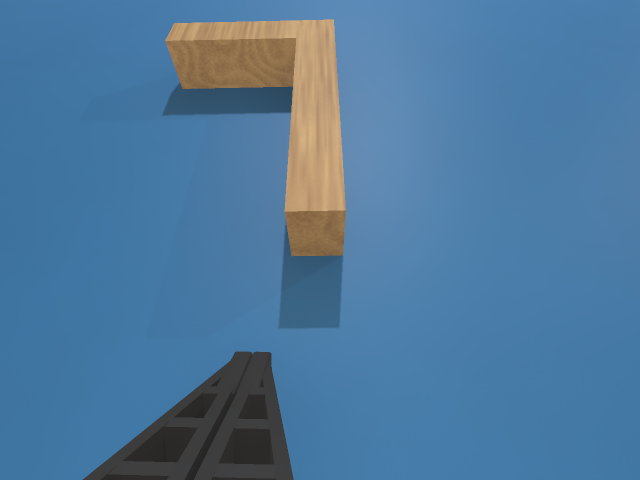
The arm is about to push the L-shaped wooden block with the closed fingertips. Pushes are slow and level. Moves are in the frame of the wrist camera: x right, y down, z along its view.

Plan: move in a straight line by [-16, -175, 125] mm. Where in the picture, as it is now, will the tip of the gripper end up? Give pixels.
[263, 47]

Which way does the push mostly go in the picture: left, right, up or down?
up

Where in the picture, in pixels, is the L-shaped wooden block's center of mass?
[287, 94]

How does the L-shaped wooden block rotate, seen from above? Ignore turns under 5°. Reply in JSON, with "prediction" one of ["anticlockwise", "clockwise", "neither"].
{"prediction": "clockwise"}
